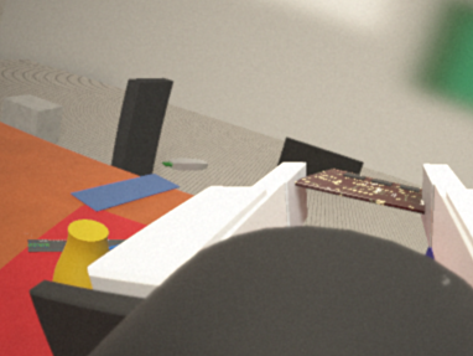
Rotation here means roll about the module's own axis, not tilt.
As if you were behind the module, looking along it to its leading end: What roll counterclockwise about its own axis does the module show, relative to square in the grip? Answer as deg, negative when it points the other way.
-11.0

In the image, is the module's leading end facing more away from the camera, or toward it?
away
